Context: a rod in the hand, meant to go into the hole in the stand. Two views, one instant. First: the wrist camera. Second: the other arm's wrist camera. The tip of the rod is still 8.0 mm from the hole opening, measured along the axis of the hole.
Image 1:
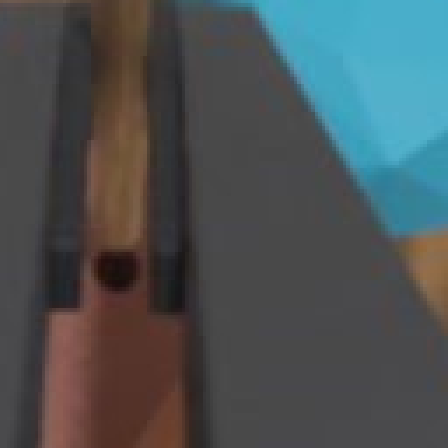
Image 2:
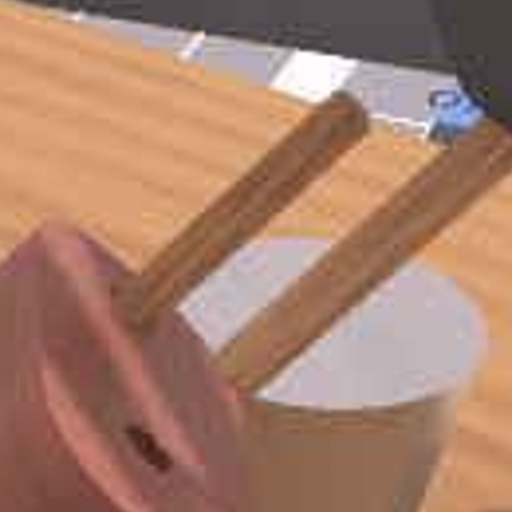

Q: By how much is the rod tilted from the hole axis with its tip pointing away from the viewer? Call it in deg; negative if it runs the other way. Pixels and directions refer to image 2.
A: 0
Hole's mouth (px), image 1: (116, 267)
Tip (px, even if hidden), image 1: (117, 231)
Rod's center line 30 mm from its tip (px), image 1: (120, 66)
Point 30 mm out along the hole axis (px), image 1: (120, 117)
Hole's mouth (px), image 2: (149, 446)
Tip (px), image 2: (229, 378)
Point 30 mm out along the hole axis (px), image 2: (459, 172)
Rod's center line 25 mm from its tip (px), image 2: (493, 145)
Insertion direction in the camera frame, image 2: [-0.69, 0.66, 0.30]
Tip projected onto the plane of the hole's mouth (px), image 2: (150, 447)
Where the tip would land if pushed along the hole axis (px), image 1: (116, 266)
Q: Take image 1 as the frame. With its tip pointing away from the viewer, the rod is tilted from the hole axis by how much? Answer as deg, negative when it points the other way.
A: 0
